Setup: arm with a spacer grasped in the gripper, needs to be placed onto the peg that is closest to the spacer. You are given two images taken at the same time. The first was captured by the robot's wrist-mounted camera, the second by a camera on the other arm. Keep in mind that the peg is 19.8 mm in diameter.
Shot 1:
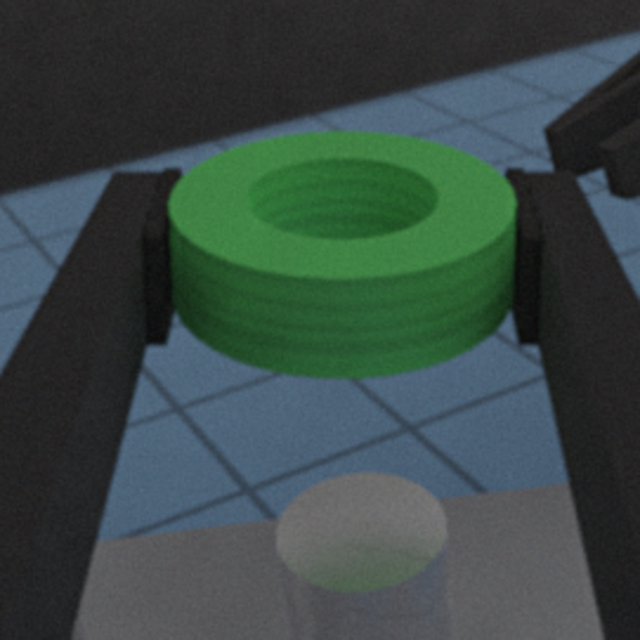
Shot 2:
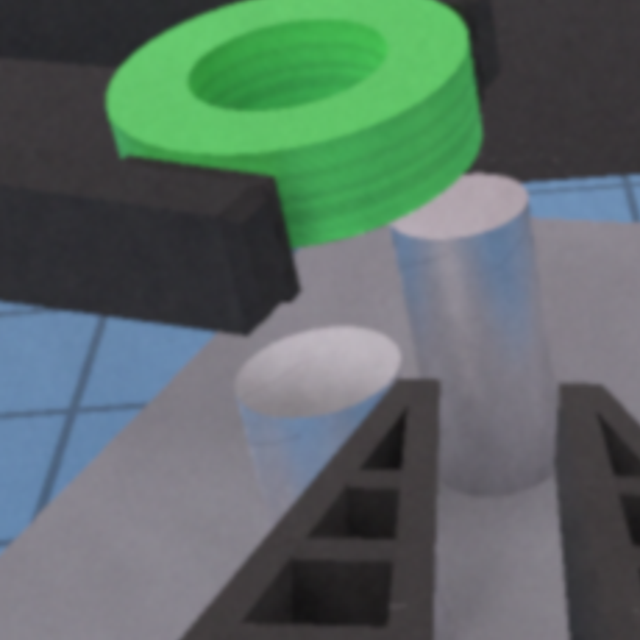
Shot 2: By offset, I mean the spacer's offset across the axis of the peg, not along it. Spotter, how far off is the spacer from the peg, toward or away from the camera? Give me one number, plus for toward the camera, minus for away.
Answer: +3 mm
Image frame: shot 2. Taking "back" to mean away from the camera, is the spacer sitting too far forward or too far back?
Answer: too far forward
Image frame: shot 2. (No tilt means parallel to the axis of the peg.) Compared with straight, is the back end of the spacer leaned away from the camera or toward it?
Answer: Toward the camera
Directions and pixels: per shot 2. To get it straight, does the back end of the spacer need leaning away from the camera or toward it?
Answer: Away from the camera
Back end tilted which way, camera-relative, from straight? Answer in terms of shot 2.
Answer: Toward the camera.
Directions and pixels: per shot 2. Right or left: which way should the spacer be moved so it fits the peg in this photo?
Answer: left
